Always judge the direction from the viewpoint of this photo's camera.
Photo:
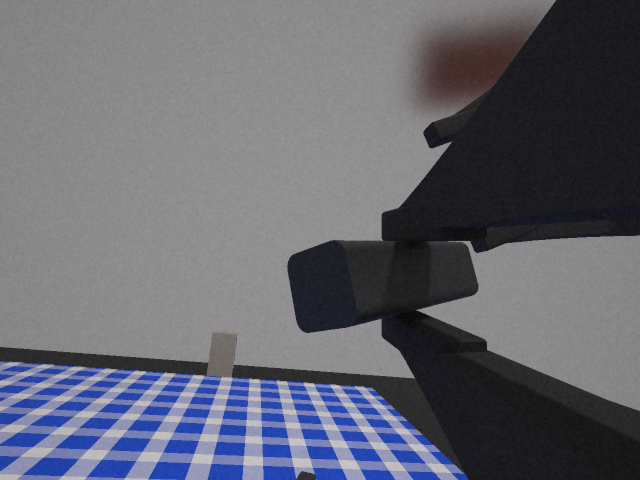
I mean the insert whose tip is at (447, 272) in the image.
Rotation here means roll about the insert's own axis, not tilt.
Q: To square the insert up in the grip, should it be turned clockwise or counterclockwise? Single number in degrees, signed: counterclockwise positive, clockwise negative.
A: -15
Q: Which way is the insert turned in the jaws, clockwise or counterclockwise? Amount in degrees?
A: 15° counterclockwise
